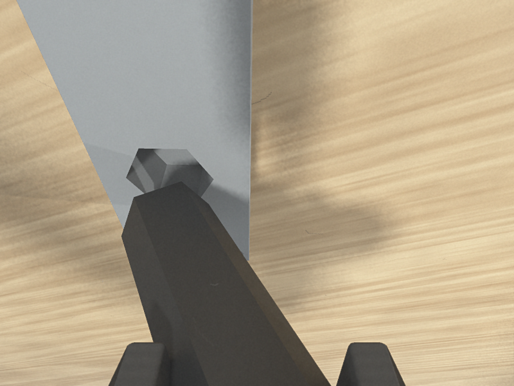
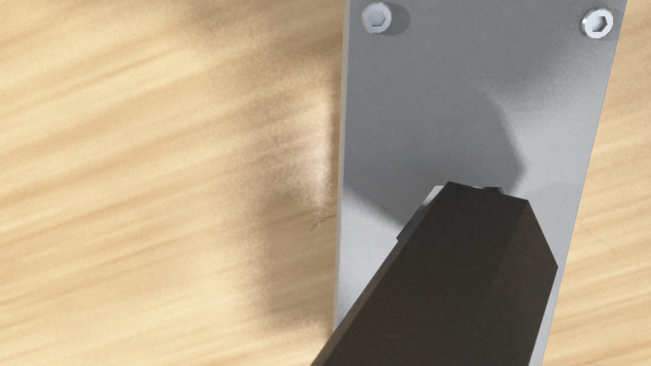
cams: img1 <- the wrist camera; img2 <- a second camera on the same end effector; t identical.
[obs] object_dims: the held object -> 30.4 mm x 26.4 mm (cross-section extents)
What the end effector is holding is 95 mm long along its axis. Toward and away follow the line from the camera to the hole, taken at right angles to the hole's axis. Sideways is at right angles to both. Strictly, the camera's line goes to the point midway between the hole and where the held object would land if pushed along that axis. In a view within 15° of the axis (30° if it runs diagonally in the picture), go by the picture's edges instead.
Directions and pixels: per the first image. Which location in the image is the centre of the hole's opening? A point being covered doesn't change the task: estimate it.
(169, 178)
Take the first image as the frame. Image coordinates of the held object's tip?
(167, 219)
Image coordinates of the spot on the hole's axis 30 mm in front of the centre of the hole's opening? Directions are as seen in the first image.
(150, 251)
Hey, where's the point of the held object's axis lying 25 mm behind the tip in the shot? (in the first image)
(192, 271)
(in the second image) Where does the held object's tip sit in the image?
(479, 244)
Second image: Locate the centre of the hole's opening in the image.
(463, 239)
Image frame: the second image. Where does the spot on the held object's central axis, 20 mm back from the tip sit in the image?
(447, 308)
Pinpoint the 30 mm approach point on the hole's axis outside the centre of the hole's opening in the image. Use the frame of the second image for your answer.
(500, 323)
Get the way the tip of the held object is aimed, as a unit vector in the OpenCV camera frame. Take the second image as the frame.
[0.48, -0.47, 0.74]
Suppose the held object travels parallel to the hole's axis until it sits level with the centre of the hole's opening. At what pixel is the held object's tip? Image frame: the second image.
(464, 214)
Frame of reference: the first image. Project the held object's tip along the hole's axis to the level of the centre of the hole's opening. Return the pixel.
(174, 191)
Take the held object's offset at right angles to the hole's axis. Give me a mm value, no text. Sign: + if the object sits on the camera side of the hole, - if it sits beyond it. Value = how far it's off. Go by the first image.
-5.9
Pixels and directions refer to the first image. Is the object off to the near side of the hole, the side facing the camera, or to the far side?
far
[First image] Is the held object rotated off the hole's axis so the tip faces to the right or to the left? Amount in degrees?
24° left
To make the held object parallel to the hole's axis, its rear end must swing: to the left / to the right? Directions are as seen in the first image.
Left
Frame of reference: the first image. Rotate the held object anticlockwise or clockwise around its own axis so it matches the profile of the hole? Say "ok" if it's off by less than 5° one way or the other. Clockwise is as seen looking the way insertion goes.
ok
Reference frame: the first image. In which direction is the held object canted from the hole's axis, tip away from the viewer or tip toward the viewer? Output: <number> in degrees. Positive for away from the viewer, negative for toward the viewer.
19
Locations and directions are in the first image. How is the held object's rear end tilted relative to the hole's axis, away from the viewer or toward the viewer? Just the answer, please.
Toward
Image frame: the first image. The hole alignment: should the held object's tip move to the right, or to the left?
Left
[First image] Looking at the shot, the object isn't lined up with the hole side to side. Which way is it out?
Right
